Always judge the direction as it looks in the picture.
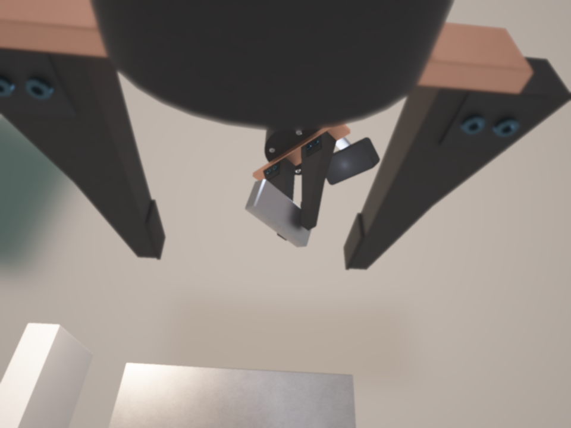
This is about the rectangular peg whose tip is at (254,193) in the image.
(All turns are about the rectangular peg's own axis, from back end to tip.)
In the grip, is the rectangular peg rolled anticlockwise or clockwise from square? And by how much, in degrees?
clockwise, 17.4°
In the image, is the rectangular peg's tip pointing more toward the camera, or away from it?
toward
